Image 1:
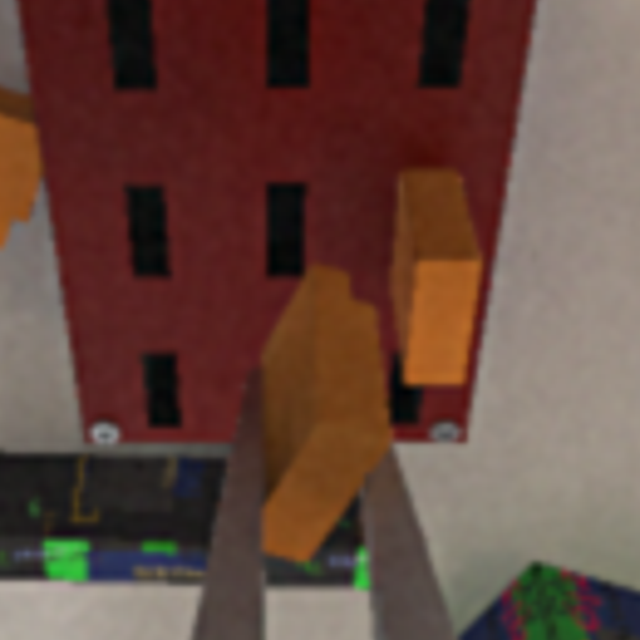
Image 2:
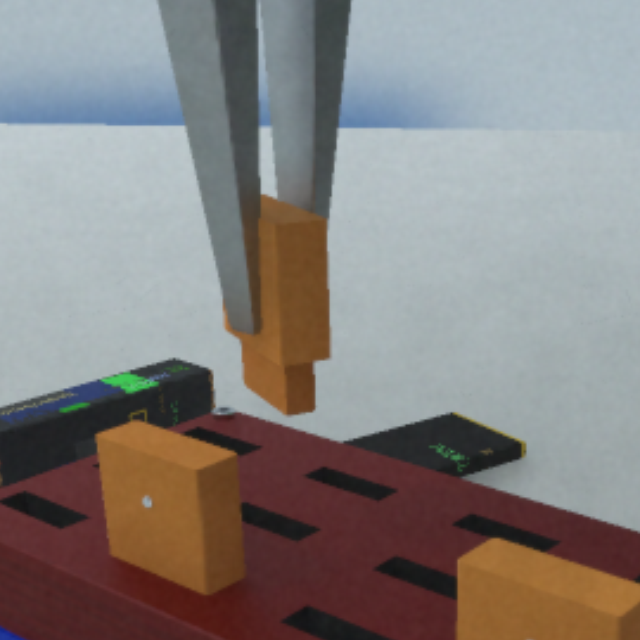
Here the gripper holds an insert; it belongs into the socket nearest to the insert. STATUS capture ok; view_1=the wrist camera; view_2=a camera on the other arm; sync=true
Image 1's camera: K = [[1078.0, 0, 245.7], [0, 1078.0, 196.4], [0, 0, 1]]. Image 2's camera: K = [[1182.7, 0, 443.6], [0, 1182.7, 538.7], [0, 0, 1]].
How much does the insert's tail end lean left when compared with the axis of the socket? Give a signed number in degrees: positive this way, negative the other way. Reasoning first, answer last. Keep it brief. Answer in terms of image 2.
Tip at [278, 398]
30 mm back along its center line: [270, 247]
If it were straight, that would be at [270, 247]
The difference has a component of 0.0 px right
At about 5.36 px/mm, that's 0.0 / 5.36 = 0.0 mm
Its tail end leans asin(0.0 / 30) = 0° that way
Answer: 0

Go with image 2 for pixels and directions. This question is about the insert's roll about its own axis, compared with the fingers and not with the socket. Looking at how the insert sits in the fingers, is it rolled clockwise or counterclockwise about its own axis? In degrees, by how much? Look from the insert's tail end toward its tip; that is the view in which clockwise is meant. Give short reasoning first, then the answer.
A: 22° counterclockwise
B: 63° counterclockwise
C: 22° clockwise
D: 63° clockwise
Across its tip, its midline runs from [265, 400] to [292, 396]
Square in the fingers, that would run from [268, 402] to [288, 394]
So it's rolled about 22° clockwise
Answer: C

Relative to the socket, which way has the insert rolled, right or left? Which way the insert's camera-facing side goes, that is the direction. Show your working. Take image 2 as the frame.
Across its tip, its midline runs from [265, 400] to [292, 396]
Matched to the socket, that would run from [268, 402] to [288, 394]
So it's rolled about 22° left
Answer: left

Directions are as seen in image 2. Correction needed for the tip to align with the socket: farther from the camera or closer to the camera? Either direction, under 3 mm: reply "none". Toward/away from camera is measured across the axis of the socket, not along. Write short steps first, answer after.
Image 2: tip at [278, 398], socket at [270, 521]
Image 1: tip at [303, 311], socket at [285, 232]
Let g be the gap along the axis, d the offset away from image 2's camera, and s the offset to the right in image 2
s ≈ 3.2 mm
In image 2 it looks 24.3 mm out along the axis: 0.91 g + 0.42 d = 24.3
In image 1 it looks 2.6 mm across the axis (right is positive): -0.73 d - 0.69 s = 2.6
Solving: g = 29.7 mm, d = -6.6 mm
Answer: farther

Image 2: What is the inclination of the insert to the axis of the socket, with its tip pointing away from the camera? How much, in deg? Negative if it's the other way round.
0
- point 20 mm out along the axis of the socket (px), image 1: [287, 302]
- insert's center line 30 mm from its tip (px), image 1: [311, 454]
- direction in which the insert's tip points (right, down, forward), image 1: [0.01, -0.60, 0.80]
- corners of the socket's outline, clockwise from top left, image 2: [219, 513], [244, 501], [322, 529], [297, 541]
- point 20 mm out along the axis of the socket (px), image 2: [264, 433]
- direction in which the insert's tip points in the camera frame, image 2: [-0.01, 0.90, 0.44]
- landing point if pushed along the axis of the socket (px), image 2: [286, 533]
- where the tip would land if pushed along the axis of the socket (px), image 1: [298, 203]
